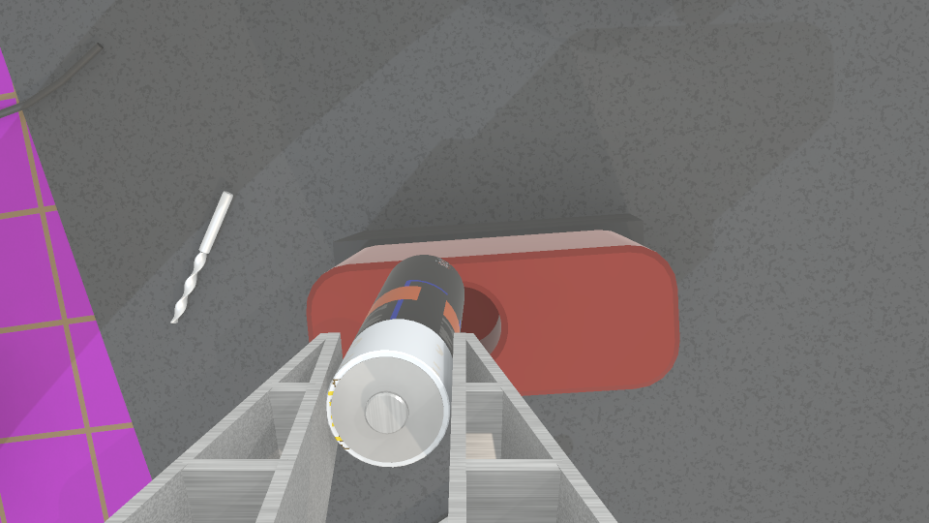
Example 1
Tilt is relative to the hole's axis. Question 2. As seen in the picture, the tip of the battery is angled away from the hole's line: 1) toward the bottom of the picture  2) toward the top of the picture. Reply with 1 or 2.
2
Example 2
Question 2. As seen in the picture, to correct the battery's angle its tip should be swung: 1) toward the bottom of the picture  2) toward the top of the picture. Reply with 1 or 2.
1
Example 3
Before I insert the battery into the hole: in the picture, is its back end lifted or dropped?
Dropped
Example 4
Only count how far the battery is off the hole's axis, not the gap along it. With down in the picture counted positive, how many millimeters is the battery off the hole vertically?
-11.6 mm
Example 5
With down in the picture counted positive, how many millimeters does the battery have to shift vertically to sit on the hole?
11.6 mm
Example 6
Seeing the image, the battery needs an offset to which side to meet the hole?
The right
